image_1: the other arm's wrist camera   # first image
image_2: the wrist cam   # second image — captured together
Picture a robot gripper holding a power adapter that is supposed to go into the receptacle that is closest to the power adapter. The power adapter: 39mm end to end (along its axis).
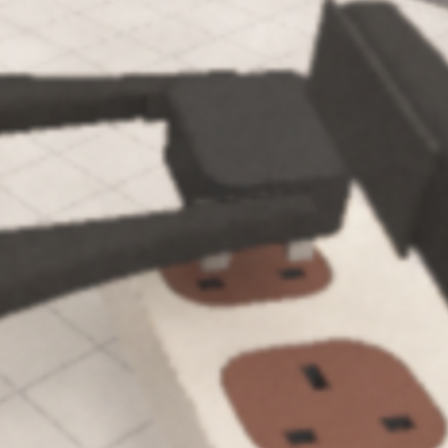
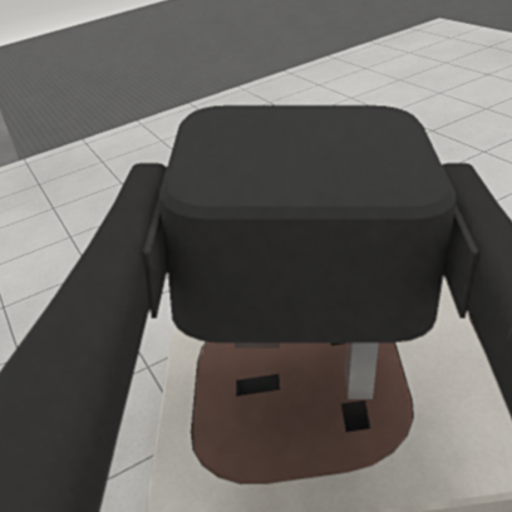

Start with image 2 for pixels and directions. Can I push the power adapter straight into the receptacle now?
Not yet. Tilt the power adapter's top 9.4° left and 2.4° to the far side, pivoting on its bottom. Move the power adapter 1.6 mm left. Then guide it straight in.
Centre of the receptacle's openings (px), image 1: [237, 257]
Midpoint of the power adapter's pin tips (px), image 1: [242, 234]
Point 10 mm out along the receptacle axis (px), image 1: [240, 226]
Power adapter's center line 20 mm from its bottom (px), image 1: [251, 177]
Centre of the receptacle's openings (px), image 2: [297, 379]
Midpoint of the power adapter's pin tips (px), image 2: [298, 342]
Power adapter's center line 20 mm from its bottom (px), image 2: [301, 251]
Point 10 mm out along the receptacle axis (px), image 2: [288, 338]
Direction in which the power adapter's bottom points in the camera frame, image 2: [0.00, 0.86, 0.51]
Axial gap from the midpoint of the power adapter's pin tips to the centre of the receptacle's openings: 8.6 mm
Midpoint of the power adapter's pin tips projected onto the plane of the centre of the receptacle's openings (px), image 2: [305, 377]
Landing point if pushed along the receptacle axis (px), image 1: [239, 260]
